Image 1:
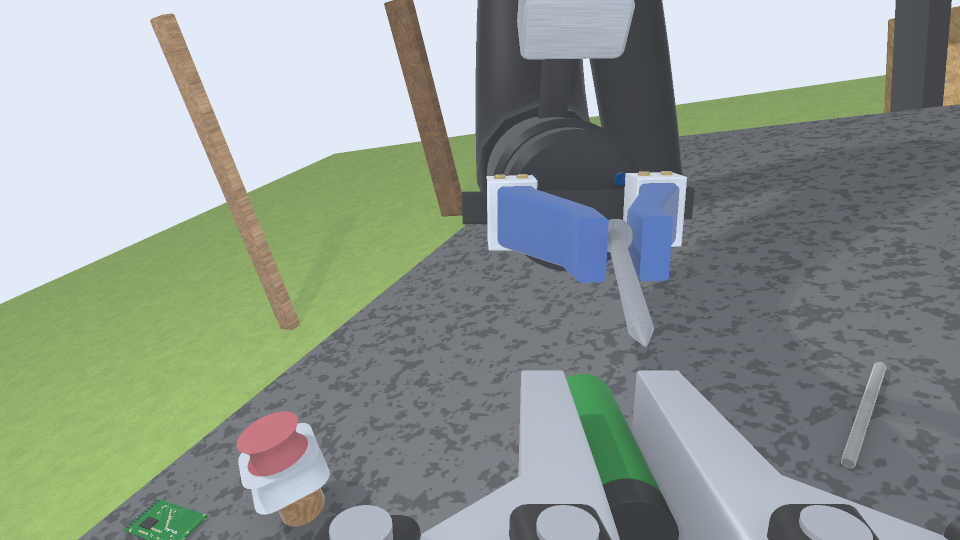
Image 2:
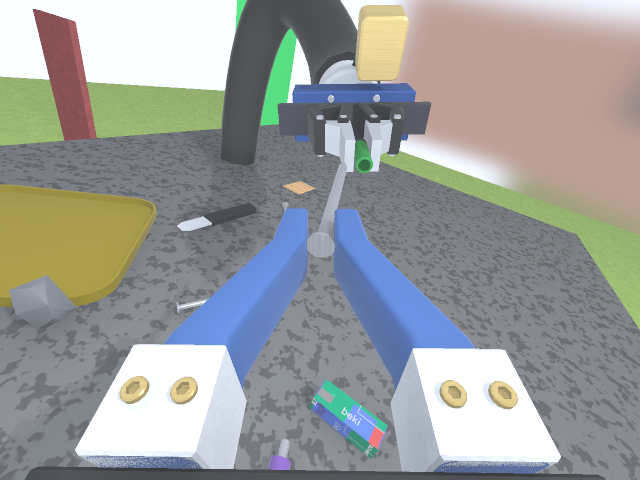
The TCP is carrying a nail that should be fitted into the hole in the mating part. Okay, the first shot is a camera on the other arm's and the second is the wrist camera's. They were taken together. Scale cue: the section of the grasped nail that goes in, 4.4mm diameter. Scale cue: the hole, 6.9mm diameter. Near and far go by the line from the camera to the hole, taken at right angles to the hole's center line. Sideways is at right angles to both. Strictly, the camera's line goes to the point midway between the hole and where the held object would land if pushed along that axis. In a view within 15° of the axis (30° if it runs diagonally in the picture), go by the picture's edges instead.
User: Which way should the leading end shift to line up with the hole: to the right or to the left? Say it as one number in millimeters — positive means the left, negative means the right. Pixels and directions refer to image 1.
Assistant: 13
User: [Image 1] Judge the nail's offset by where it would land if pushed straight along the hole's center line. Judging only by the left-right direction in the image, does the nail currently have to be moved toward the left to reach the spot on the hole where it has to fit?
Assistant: Yes
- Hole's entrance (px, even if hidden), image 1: (581, 401)
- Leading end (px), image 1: (645, 344)
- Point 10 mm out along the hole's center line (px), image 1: (570, 372)
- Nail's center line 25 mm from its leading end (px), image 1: (630, 292)
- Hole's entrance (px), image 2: (364, 165)
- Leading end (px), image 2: (344, 162)
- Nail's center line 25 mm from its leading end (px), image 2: (338, 183)
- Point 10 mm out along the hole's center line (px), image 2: (366, 173)
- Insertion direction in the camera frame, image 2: [0.01, -0.63, 0.77]
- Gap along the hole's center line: 8 mm
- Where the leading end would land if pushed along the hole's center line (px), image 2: (343, 155)
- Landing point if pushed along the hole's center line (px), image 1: (661, 366)
